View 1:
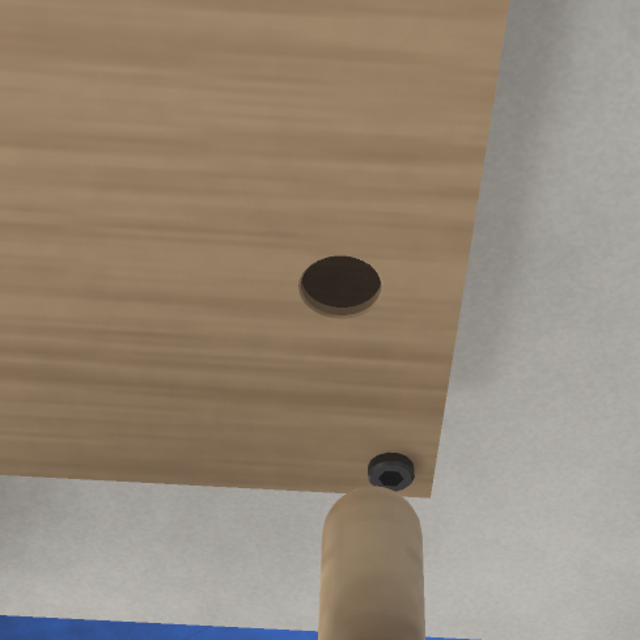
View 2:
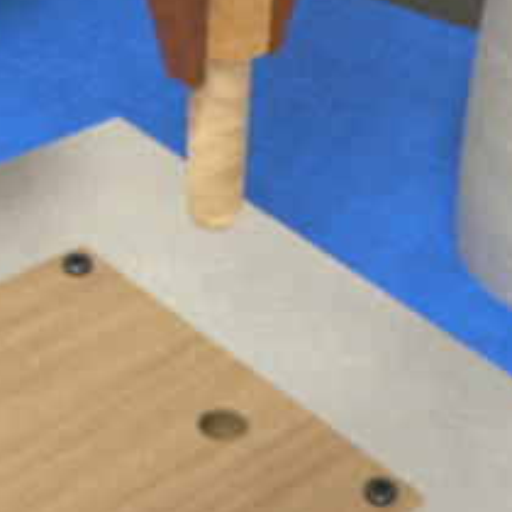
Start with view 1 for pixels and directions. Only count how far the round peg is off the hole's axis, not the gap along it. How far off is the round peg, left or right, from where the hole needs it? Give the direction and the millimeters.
3 mm right
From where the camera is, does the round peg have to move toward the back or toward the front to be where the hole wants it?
back
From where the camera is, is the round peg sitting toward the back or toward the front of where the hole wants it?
front
